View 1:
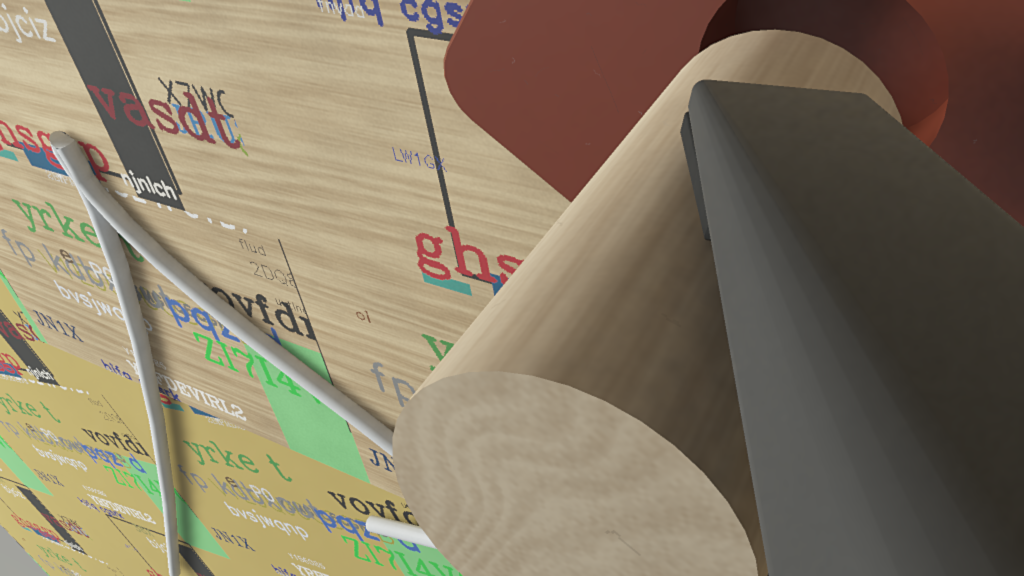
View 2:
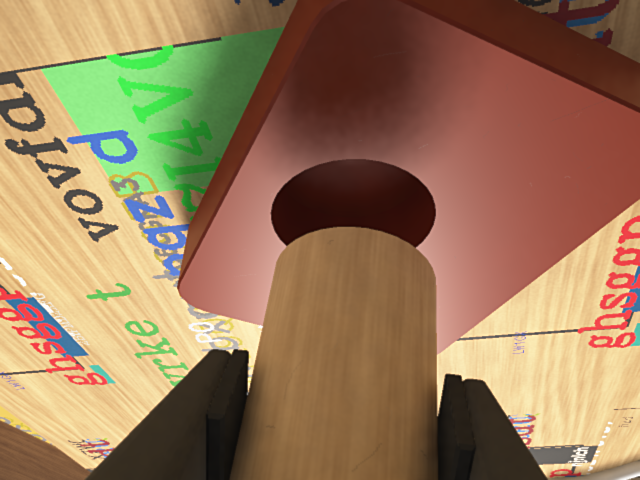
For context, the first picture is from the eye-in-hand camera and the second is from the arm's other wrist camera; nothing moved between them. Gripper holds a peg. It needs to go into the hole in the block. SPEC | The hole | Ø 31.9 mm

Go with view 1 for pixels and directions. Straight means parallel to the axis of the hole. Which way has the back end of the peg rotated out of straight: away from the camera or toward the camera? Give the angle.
Toward the camera, 6°

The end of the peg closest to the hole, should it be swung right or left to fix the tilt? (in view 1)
It should be swung right.

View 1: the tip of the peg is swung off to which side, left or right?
left

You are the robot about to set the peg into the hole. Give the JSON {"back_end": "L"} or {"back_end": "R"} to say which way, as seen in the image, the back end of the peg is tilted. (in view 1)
{"back_end": "R"}
